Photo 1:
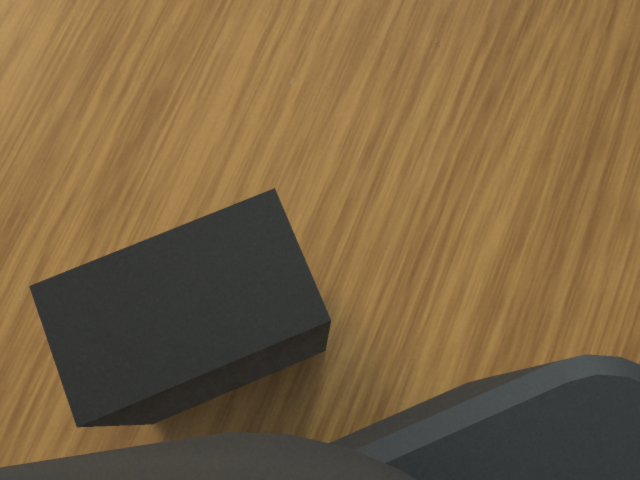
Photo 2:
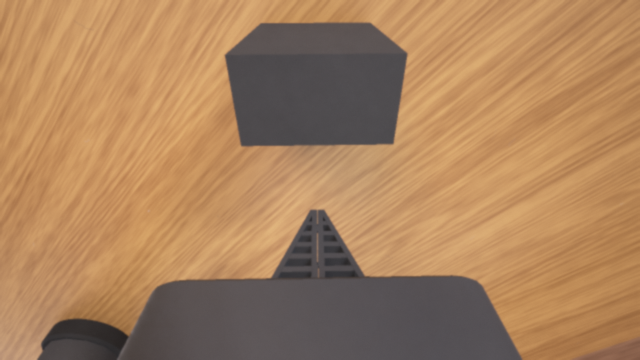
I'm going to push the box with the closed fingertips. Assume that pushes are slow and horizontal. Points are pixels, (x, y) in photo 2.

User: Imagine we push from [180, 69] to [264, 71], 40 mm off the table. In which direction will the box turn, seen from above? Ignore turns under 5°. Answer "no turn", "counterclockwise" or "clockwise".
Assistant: no turn
